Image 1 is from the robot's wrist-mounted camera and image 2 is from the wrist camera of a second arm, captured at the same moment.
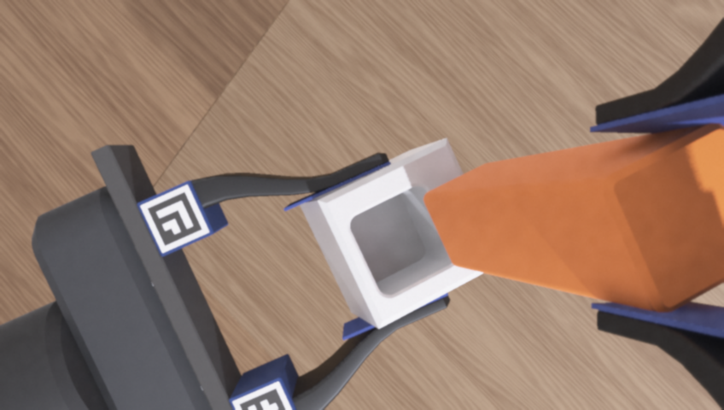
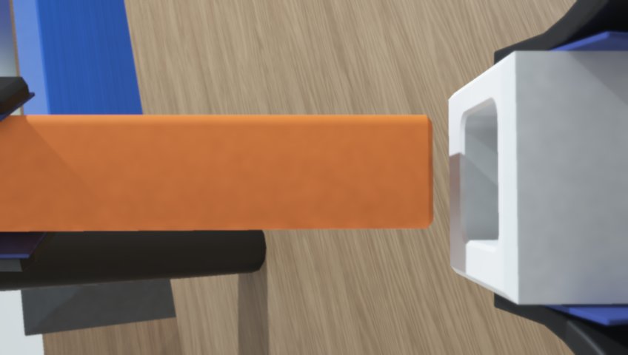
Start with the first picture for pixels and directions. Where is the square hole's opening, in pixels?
(404, 240)
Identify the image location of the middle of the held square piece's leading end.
(472, 214)
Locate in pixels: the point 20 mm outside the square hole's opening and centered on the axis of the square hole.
(424, 242)
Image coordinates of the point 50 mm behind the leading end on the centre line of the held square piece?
(550, 215)
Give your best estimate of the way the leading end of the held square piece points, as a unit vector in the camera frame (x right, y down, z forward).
[-0.19, 0.00, 0.98]
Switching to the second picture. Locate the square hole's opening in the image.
(477, 176)
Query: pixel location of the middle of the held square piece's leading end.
(422, 173)
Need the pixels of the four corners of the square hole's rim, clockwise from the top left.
(460, 117), (496, 99), (497, 249), (461, 239)
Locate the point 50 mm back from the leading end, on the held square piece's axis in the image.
(191, 173)
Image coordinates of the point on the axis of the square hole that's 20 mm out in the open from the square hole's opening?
(370, 176)
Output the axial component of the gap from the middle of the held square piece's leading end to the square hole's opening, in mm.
6.8 mm
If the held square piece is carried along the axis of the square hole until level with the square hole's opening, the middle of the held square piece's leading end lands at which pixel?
(453, 173)
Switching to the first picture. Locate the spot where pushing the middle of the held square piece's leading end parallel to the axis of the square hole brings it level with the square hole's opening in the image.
(463, 215)
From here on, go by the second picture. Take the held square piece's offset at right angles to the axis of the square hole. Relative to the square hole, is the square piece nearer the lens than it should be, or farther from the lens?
Farther
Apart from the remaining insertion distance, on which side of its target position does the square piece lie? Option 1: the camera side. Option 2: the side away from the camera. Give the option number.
2
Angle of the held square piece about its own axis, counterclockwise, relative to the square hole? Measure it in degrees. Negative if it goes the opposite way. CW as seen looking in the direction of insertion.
0
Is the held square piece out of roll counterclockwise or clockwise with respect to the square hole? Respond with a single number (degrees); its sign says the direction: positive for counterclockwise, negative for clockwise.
0
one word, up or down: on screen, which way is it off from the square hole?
up
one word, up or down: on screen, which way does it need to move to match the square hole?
down
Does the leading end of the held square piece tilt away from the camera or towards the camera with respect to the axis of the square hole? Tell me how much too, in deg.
Away, 2 degrees
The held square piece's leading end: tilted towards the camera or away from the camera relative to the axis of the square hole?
Away
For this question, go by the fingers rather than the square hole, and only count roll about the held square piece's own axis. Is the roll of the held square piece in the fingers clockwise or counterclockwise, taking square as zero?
Counterclockwise
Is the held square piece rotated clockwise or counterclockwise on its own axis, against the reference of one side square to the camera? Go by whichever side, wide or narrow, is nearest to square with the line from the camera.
Counterclockwise
